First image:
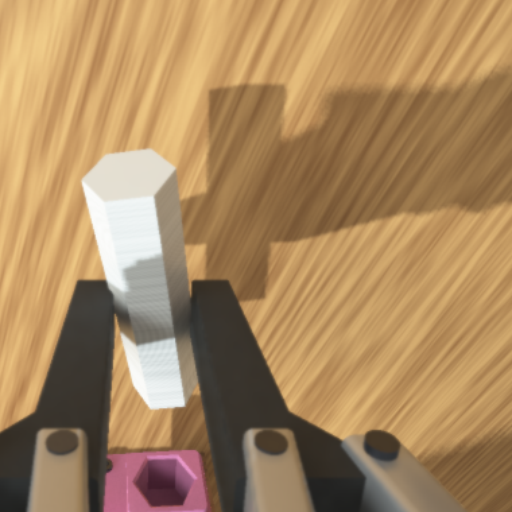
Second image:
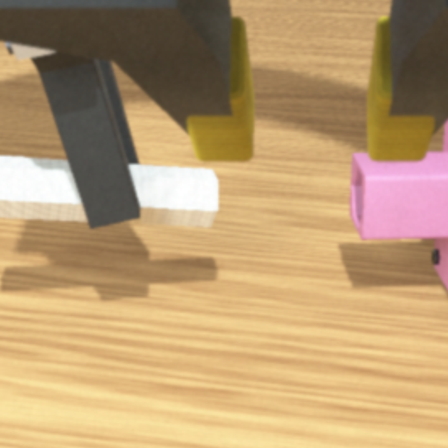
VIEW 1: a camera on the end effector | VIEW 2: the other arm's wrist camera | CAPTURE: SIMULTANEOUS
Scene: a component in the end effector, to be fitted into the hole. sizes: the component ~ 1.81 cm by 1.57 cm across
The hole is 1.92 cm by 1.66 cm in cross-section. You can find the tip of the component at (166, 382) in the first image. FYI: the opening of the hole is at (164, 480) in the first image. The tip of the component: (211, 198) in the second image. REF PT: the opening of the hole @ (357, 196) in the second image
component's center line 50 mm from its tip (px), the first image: (142, 249)
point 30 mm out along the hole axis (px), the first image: (167, 419)
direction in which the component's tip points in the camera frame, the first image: [0.14, 0.72, 0.68]
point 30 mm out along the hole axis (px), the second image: (263, 197)
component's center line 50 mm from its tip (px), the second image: (46, 189)
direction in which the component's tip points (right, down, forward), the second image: [0.95, 0.03, 0.32]
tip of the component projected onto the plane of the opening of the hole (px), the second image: (357, 195)
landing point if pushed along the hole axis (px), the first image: (162, 481)
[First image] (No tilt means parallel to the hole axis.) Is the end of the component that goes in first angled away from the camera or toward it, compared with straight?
away
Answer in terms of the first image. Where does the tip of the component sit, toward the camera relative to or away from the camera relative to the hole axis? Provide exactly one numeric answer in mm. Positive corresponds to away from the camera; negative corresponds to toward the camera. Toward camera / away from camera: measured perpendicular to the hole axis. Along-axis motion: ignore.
-0.5
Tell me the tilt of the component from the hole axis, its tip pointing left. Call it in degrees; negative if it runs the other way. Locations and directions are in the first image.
-7
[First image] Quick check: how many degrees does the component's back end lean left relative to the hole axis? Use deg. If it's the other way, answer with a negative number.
7
